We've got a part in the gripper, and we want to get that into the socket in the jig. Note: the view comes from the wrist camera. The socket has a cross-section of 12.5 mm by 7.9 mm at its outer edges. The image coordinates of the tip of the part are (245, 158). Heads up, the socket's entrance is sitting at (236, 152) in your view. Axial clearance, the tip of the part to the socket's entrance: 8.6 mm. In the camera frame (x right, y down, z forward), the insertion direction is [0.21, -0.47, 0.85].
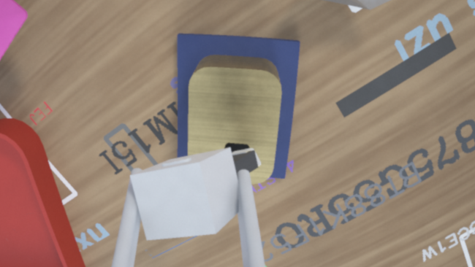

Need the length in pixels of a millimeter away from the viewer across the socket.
2.3
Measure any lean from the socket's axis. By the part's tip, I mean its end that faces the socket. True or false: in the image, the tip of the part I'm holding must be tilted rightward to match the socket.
False
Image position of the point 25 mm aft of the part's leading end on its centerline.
(223, 172)
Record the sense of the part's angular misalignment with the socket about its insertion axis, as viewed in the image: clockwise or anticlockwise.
anticlockwise
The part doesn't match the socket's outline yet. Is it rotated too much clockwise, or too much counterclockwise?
It's rotated too much counterclockwise.
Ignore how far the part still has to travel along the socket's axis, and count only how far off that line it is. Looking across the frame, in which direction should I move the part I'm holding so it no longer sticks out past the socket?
To the left.
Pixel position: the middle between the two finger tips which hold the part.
(190, 183)
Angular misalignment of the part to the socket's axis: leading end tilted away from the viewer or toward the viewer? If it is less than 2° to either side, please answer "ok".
away
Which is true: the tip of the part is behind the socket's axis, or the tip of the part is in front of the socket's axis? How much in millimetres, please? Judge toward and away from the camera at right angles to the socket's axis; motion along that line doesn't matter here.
2 mm in front
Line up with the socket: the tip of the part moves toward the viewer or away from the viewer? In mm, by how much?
2 mm away
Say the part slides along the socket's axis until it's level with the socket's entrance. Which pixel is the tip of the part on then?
(245, 148)
